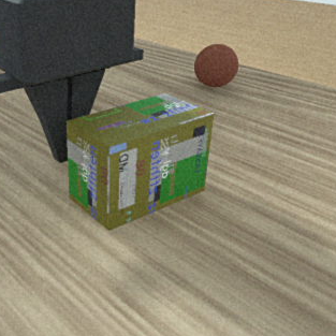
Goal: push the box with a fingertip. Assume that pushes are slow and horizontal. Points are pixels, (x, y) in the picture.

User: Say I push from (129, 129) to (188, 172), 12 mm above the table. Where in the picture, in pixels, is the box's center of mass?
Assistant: (138, 157)

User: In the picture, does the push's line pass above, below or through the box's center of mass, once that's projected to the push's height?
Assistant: Above it

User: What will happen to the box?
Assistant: It slides, and turns clockwise by about 40° (seen from above).
